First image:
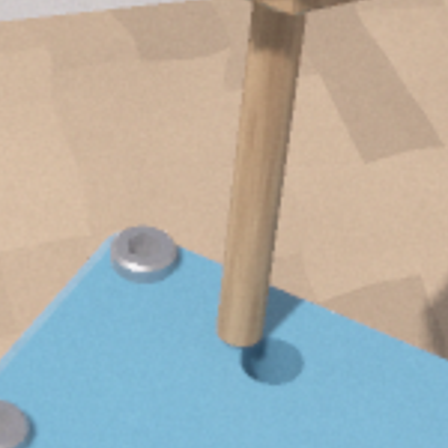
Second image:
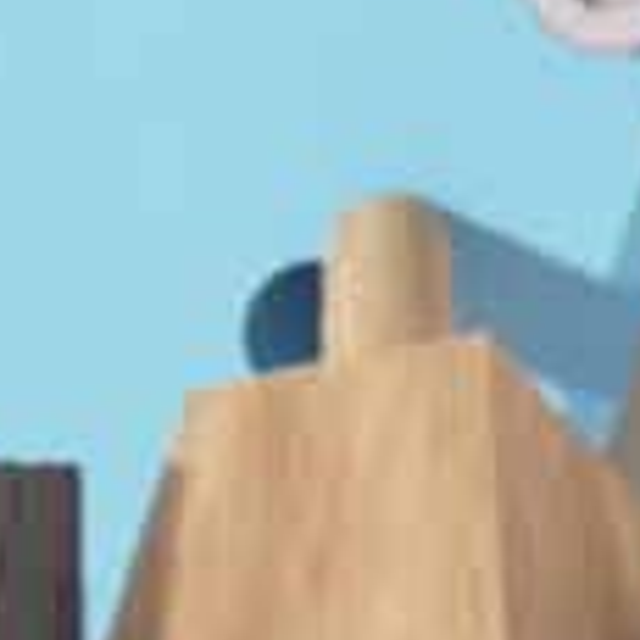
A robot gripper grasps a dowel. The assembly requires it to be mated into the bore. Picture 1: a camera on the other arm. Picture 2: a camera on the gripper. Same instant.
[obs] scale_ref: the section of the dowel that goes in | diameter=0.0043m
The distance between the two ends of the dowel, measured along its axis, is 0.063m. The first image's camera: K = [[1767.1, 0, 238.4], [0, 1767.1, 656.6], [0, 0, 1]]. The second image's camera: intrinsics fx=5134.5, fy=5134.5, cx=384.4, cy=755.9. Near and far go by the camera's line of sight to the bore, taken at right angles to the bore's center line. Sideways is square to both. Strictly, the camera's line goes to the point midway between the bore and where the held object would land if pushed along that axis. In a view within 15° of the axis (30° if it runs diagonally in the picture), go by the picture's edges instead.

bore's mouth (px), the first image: (271, 361)
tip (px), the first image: (239, 333)
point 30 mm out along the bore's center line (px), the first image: (306, 82)
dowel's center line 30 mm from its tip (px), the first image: (277, 27)
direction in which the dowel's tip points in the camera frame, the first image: [-0.10, 0.66, 0.74]
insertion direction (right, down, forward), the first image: [-0.07, 0.57, 0.82]
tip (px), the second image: (388, 248)
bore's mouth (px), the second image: (324, 338)
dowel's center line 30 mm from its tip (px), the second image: (388, 535)
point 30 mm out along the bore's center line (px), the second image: (190, 630)
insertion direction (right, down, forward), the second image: [0.12, -0.36, 0.92]
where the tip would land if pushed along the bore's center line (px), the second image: (389, 245)
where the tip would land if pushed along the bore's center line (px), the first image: (238, 336)
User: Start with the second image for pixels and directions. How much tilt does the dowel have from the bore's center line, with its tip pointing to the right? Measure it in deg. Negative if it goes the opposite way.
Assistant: -6.5
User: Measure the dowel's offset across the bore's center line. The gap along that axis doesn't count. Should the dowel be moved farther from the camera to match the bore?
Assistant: Yes
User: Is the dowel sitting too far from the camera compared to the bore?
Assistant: No
